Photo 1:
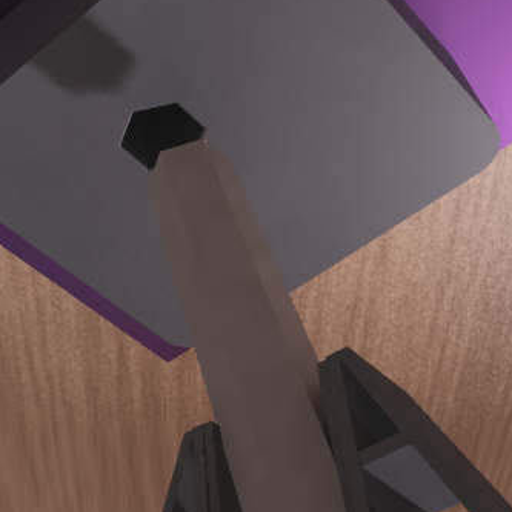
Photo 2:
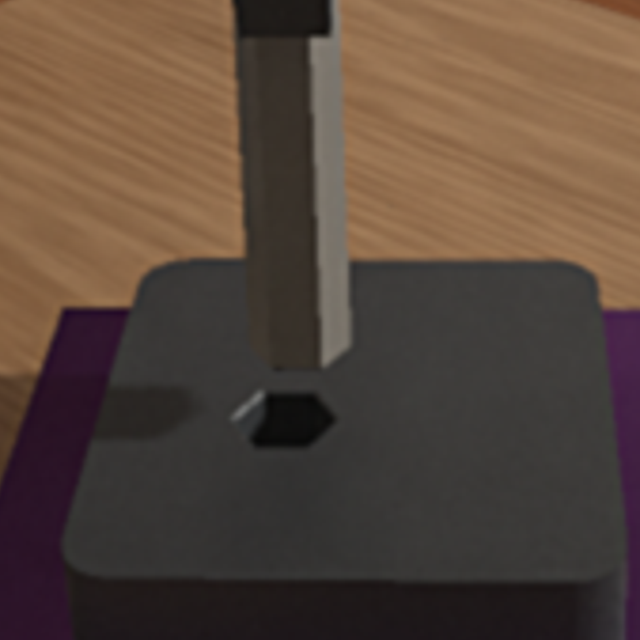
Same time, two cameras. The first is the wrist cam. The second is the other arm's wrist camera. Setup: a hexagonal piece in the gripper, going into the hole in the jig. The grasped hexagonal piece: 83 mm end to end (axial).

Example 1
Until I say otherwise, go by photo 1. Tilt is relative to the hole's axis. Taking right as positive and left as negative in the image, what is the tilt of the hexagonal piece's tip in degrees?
-6°
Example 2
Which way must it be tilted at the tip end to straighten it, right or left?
right
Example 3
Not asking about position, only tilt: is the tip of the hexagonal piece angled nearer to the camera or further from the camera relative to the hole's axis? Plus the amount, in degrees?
further, 4°
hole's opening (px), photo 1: (161, 138)
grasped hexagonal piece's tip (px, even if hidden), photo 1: (188, 172)
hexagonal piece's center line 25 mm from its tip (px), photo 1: (219, 257)
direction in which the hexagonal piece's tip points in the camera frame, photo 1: [-0.14, -0.52, 0.85]
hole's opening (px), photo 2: (285, 418)
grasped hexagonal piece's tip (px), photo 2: (300, 351)
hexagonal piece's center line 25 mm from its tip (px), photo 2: (294, 208)
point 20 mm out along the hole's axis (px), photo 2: (279, 314)
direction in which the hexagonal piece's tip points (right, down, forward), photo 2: [0.02, 0.95, 0.31]
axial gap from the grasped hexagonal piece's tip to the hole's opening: 10.9 mm
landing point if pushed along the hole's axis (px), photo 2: (303, 407)
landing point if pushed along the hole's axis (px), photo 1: (182, 137)
